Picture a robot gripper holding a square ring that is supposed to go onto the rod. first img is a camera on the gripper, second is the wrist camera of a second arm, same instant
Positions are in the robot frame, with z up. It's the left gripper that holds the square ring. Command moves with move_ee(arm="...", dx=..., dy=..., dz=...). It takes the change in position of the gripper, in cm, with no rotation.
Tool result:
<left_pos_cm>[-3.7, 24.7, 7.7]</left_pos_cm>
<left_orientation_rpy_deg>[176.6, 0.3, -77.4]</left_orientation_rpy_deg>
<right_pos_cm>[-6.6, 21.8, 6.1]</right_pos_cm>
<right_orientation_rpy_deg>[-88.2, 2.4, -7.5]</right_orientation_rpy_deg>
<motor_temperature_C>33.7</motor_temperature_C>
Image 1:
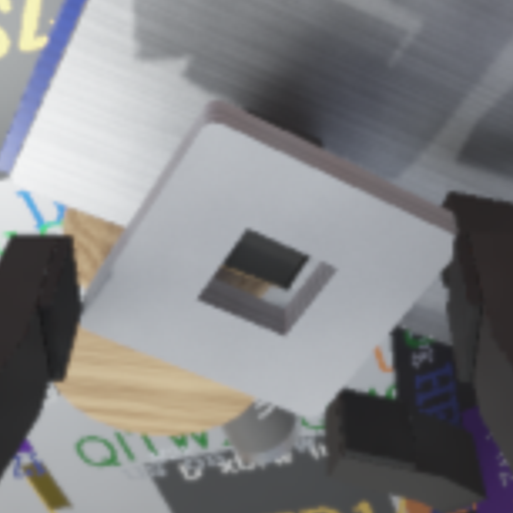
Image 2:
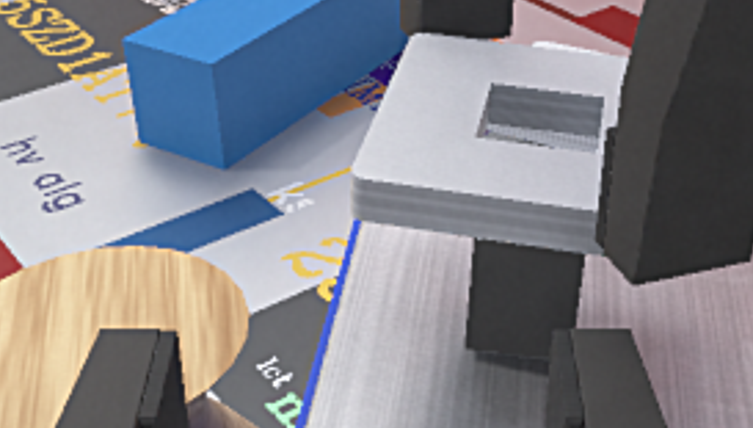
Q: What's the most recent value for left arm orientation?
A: [176.6, 0.3, -77.4]
